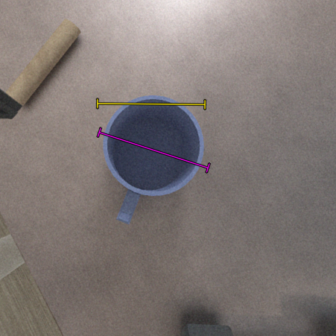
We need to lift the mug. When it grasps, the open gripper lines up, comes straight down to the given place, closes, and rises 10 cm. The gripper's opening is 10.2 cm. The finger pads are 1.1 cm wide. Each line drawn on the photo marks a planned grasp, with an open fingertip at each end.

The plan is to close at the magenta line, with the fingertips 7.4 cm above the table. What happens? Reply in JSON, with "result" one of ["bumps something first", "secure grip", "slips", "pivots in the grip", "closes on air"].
{"result": "secure grip"}
